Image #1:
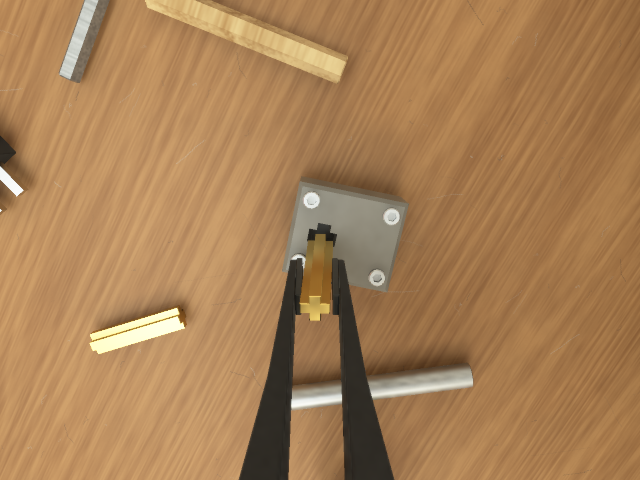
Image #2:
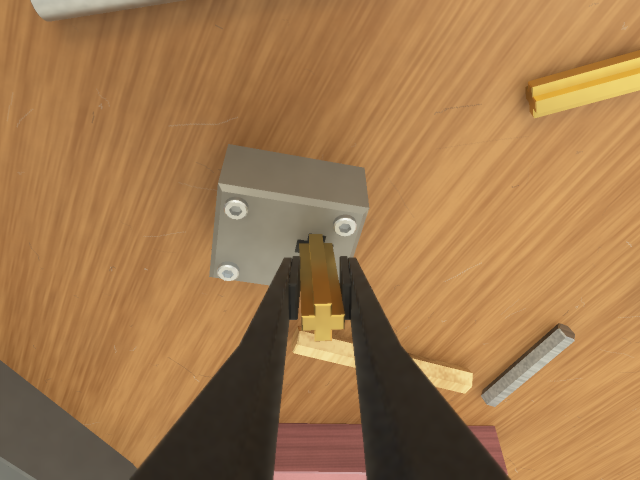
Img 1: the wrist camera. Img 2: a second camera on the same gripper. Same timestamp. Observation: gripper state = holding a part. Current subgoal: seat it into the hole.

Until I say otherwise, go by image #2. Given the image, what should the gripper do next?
Tilt the part's rear end 2.5° left and 17.1° farther from the camera, pivoting on its leading end. Turn it 11.4° clockwise, as seen from its rear end. Shift the part 2 mm farther from the camera. Then guide it straight in.
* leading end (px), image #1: (320, 244)
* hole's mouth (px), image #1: (321, 237)
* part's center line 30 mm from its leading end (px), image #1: (316, 292)
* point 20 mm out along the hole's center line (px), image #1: (322, 250)
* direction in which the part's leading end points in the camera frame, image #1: [0.05, -0.49, 0.87]
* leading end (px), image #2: (315, 248)
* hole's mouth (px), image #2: (314, 248)
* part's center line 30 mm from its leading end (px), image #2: (321, 303)
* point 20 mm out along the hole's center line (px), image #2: (313, 300)
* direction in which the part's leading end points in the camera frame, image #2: [-0.05, -0.39, 0.92]
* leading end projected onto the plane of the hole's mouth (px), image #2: (315, 243)
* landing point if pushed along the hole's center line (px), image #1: (320, 243)
